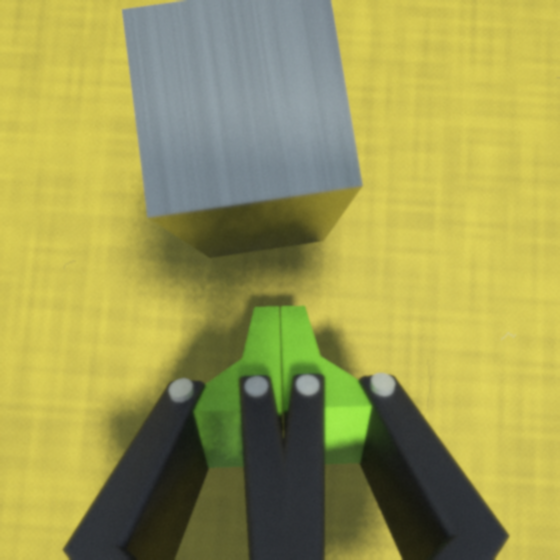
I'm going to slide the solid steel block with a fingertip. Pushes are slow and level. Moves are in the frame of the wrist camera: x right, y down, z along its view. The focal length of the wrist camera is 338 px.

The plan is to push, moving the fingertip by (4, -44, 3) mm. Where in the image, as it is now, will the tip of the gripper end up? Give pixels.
(292, 187)

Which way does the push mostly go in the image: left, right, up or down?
up

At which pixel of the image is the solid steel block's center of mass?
(252, 158)

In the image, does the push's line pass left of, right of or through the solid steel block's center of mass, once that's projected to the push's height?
Right of it

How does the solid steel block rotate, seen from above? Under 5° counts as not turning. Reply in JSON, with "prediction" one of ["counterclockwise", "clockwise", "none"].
{"prediction": "counterclockwise"}
